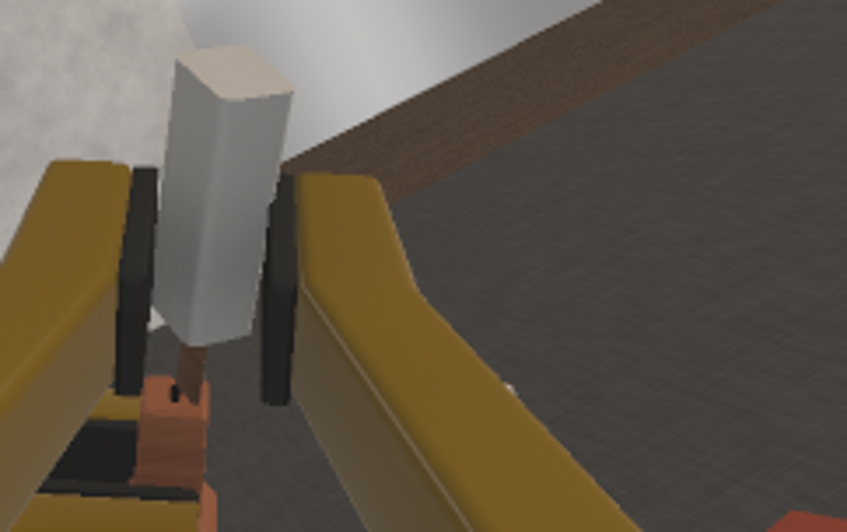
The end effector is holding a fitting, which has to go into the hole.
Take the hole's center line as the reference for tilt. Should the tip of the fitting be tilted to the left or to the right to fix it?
The tip should be tilted to the right.
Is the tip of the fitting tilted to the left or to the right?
The tip is tilted to the left.
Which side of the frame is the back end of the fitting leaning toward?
Right
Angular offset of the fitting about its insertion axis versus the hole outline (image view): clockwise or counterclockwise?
counterclockwise
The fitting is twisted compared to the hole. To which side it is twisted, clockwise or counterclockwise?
Counterclockwise
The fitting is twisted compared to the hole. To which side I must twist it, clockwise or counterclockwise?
Clockwise
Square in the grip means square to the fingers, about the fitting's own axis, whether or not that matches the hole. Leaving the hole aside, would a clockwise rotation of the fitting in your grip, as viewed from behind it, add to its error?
No
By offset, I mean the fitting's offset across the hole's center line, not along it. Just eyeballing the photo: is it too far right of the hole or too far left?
It's too far right.
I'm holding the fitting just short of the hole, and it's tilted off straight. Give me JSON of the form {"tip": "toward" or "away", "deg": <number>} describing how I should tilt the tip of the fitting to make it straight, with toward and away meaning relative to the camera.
{"tip": "toward", "deg": 16}
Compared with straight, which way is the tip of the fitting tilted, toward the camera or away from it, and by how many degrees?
Away from the camera, 16°
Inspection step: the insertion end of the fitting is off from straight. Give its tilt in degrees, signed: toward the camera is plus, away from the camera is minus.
-16°
